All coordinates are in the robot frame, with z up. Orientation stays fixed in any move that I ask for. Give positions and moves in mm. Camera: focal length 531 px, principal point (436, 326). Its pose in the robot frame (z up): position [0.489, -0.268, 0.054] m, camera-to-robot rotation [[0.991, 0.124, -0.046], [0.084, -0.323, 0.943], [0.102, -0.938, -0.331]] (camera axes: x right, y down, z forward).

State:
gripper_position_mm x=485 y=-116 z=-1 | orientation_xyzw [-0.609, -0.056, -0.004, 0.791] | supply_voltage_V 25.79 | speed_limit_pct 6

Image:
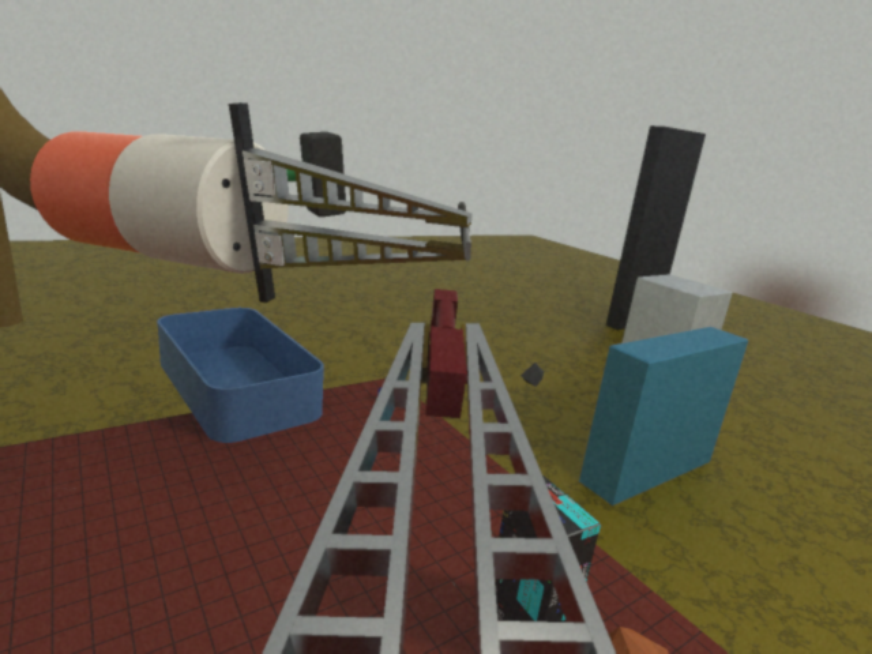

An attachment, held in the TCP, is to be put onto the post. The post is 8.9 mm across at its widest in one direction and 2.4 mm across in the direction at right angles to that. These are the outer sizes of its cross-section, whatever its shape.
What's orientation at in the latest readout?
[-0.609, -0.056, -0.004, 0.791]

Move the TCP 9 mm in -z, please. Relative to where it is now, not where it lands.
x=0 y=0 z=-9

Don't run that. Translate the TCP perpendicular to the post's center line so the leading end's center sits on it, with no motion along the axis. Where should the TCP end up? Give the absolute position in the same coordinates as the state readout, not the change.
x=496 y=-115 z=0
